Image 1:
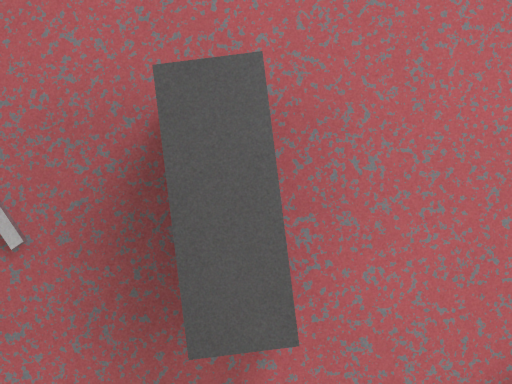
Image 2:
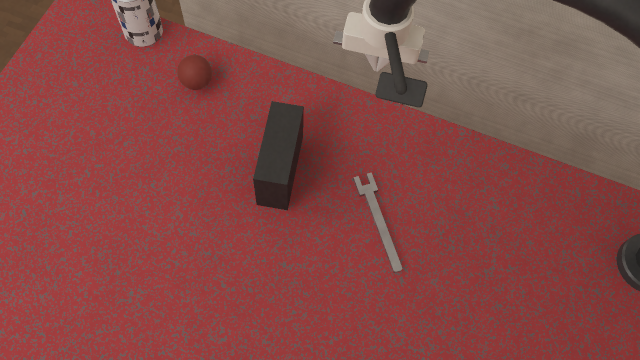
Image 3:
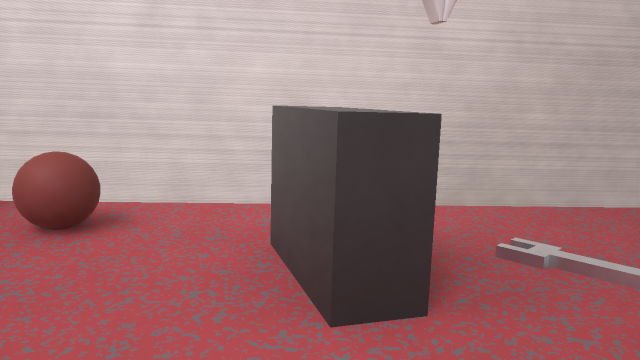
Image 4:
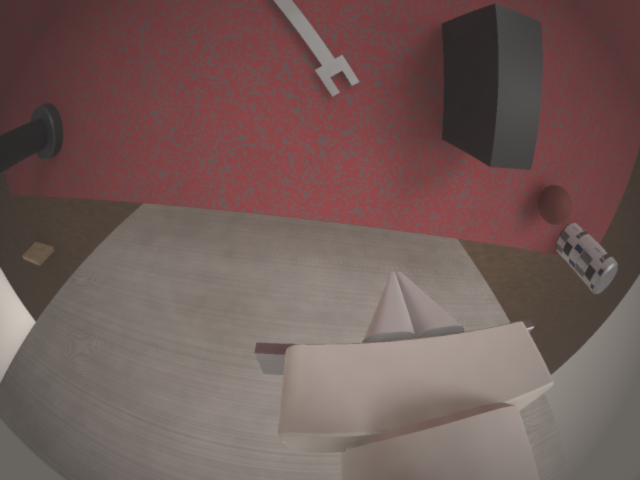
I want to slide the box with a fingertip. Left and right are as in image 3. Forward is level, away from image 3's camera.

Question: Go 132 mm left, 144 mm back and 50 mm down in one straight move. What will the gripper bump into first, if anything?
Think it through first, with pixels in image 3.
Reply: Path of the gripper's tip: [438, 23] to [249, 70]
Height above the table: 164 mm to 114 mm
Nothing is in the way.
Answer: Nothing
